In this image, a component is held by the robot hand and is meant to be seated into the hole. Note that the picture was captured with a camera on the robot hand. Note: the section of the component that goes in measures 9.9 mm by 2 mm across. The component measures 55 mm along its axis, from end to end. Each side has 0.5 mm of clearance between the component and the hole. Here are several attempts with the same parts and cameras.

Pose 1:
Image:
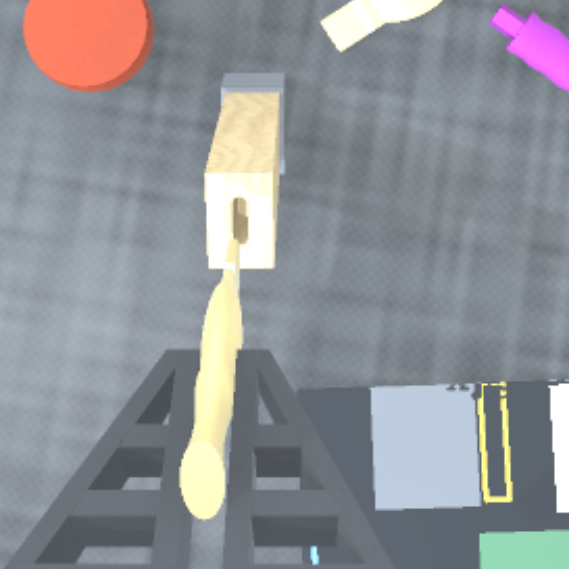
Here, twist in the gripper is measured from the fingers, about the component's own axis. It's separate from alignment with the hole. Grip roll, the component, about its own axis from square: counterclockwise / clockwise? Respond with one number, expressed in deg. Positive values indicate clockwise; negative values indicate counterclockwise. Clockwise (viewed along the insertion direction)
0.0
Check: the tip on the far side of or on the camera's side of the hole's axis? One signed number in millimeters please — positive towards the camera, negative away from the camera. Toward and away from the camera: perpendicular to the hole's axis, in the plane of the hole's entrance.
0.0

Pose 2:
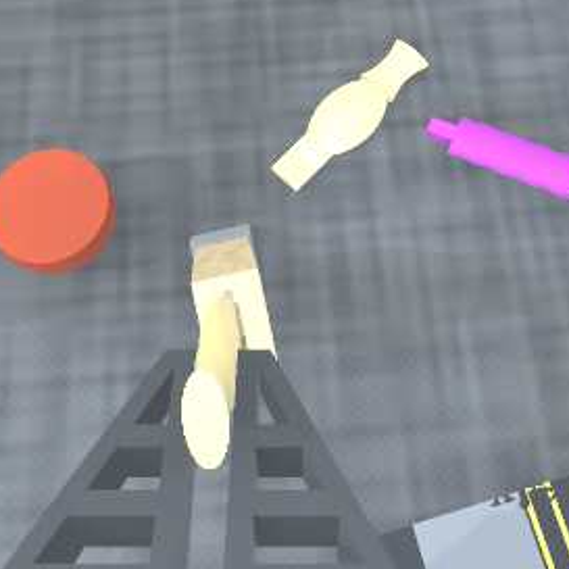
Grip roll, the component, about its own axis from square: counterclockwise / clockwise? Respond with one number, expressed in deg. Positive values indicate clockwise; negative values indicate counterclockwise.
-6.6
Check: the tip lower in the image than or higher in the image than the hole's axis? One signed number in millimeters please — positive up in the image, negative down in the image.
5.2

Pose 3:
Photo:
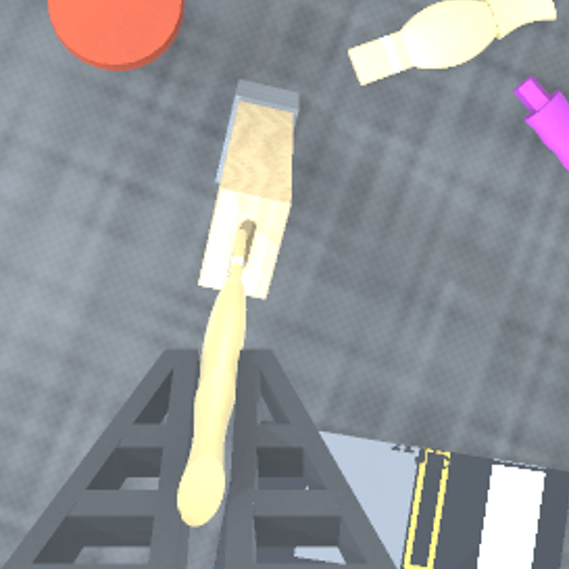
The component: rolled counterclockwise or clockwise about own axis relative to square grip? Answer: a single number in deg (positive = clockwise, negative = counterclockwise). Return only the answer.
13.2
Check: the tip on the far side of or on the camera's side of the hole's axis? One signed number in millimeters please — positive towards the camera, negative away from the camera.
2.5

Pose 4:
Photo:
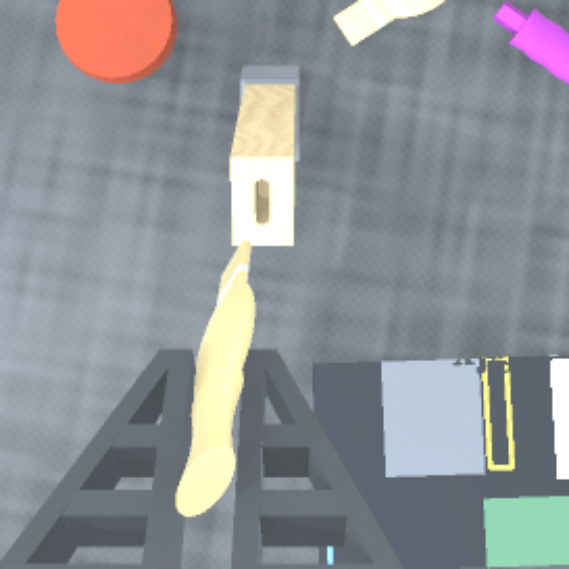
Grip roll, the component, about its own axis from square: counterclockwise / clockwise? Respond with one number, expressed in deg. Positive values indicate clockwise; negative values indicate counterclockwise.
28.5
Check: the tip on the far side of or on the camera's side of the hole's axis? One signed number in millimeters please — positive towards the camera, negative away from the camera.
1.9
